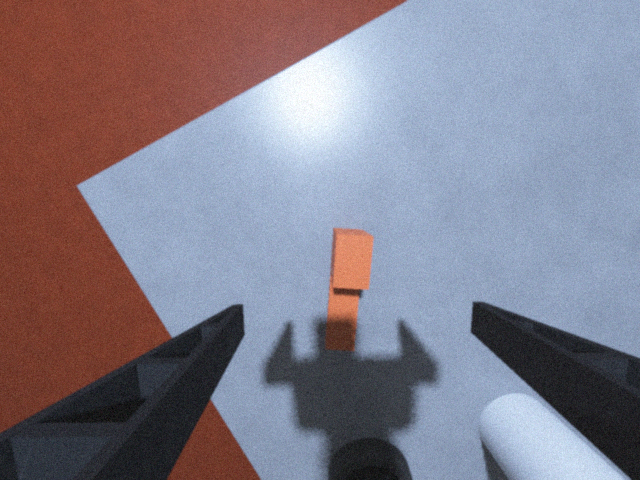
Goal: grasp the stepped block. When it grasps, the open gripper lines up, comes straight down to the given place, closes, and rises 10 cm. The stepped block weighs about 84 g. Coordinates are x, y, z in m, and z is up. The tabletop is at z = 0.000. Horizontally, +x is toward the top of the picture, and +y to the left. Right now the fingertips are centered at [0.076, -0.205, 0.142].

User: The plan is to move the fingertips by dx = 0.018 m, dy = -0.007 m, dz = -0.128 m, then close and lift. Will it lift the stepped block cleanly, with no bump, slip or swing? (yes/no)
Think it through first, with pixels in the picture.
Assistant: Open fingertips: [291, 238] and [398, 237]
Their height above the table: 0.014 m
Way in: clear.
The fingers overlap it by 0.040 m from their tips.
Width at the pads: 0.028 m
Once gripped, the pads press on it head-on.
Weight: about 84 g
Center of mass: [346, 274], 0.033 m horizontally from the middle of where it's gripped
The pads can hold that.
Answer: yes

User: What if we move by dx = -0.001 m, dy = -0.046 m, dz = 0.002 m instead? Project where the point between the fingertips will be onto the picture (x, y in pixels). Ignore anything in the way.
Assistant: [467, 322]
